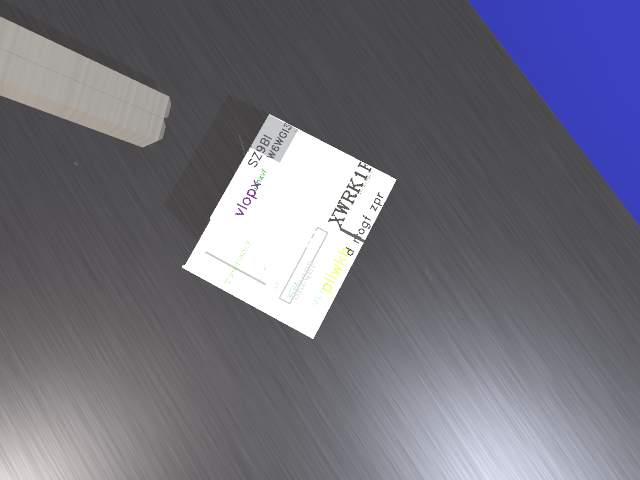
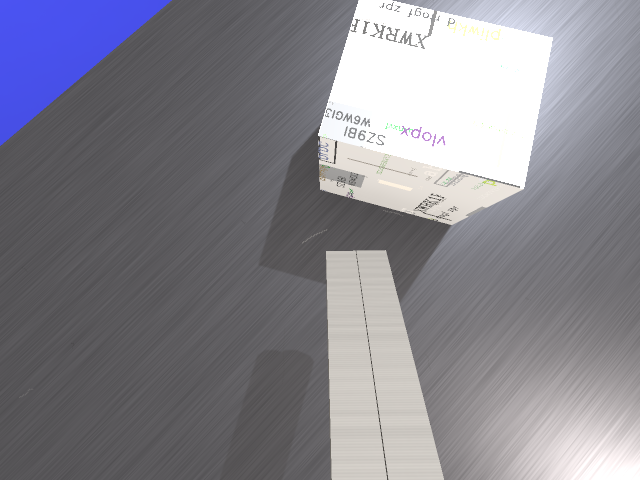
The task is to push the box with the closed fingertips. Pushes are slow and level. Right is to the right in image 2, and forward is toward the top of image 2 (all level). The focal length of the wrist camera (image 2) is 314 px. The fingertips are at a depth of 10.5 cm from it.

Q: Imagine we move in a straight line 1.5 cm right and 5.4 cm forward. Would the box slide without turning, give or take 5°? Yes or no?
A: No
